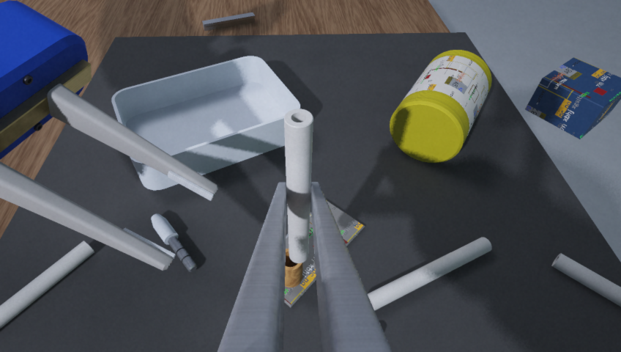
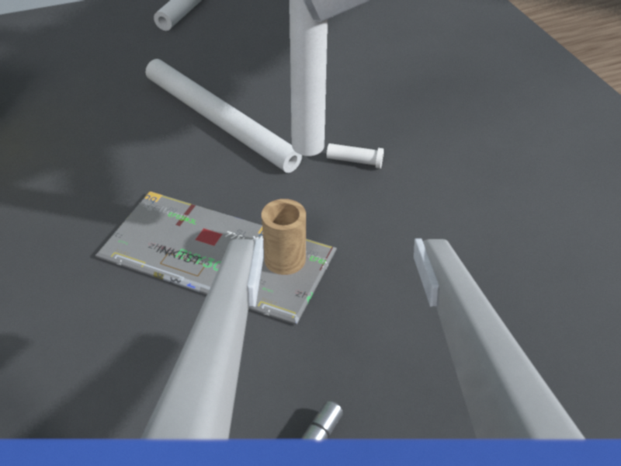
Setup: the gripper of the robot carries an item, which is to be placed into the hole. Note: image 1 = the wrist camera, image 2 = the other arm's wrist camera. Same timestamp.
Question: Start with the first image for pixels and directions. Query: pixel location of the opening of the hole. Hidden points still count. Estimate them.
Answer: (290, 259)

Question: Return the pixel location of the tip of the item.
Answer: (298, 254)

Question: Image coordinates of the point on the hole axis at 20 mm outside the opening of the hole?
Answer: (289, 241)

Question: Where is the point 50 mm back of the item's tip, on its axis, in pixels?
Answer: (298, 196)

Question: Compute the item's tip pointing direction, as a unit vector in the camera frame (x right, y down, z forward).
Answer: [-0.01, 0.67, 0.74]

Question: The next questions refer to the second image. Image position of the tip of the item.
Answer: (307, 145)

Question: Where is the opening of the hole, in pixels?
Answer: (283, 214)

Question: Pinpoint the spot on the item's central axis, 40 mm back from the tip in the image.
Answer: (308, 34)

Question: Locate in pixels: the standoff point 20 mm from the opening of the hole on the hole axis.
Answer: (282, 168)

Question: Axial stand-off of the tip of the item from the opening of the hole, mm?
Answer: 23.0 mm

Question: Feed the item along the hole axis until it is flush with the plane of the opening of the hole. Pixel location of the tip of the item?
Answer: (307, 197)

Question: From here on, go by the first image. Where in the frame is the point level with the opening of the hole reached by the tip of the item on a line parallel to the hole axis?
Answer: (298, 274)

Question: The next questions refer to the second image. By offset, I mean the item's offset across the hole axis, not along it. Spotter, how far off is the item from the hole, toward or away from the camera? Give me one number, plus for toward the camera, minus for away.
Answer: -8.0 mm

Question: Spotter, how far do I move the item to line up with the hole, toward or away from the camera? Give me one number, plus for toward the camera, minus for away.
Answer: +8.0 mm

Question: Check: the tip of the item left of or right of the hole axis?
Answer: Right

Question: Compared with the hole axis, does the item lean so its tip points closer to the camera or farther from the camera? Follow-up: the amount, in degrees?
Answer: 0 degrees
